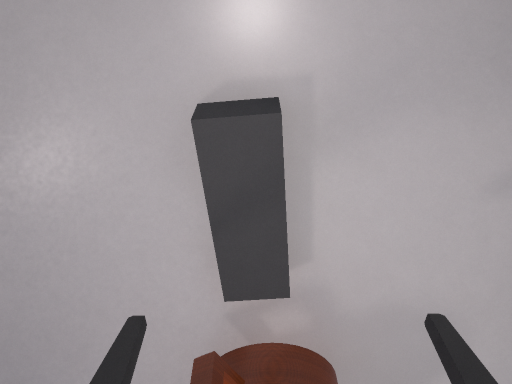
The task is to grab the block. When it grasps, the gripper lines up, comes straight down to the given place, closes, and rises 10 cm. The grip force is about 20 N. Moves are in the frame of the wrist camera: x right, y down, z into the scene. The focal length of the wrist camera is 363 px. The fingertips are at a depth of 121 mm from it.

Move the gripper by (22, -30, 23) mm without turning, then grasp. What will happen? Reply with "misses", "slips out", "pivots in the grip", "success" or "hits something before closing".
hits something before closing
